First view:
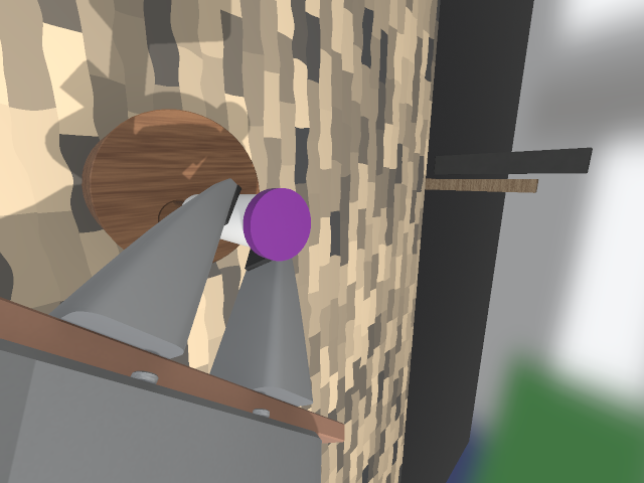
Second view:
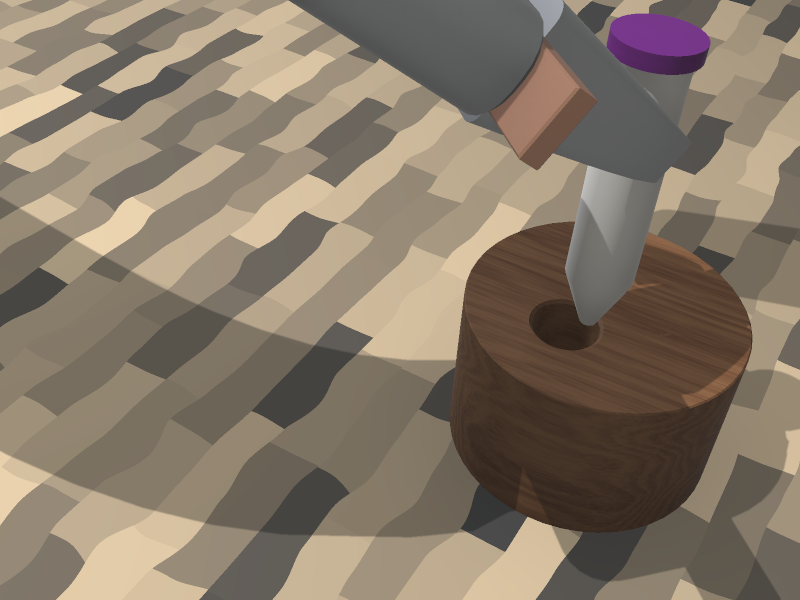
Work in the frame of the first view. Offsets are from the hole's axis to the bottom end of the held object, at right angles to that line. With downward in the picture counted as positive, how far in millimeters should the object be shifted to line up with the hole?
+6.3 mm
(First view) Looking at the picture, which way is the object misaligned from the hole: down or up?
Up
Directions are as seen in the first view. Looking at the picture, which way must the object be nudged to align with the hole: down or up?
Down
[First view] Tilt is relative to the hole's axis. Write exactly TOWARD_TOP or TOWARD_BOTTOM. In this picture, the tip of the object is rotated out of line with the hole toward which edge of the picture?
TOWARD_BOTTOM
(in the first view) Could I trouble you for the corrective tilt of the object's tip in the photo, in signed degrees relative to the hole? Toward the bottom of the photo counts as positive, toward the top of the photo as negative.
-2.1°
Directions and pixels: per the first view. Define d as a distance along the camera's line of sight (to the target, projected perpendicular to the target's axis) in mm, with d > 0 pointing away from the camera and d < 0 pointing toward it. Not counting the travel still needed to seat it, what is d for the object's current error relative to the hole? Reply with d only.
3.1
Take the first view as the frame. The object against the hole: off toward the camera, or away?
away
